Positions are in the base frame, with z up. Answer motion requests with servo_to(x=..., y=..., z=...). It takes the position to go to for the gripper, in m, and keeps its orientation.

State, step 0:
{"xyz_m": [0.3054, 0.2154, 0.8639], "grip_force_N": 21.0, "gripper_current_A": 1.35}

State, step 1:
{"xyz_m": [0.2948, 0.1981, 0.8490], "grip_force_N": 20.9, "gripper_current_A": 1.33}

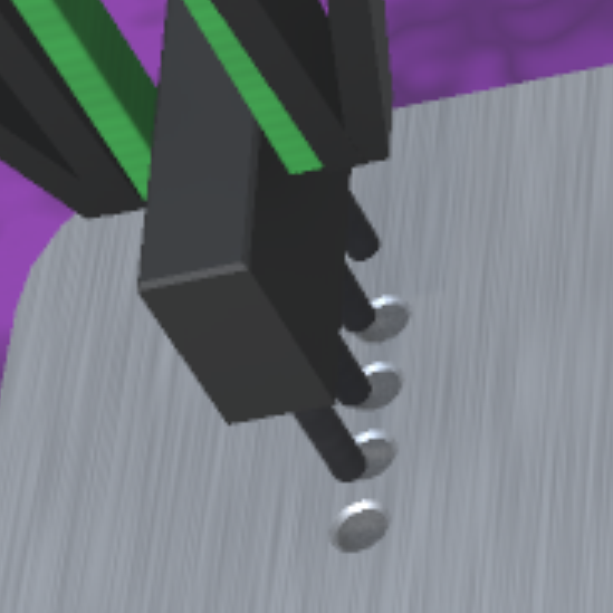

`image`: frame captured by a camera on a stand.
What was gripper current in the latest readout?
1.33 A
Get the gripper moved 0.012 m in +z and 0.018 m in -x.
servo_to(x=0.2768, y=0.1981, z=0.8610)
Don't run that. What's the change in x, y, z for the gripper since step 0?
[-0.0106, -0.0173, -0.0149]
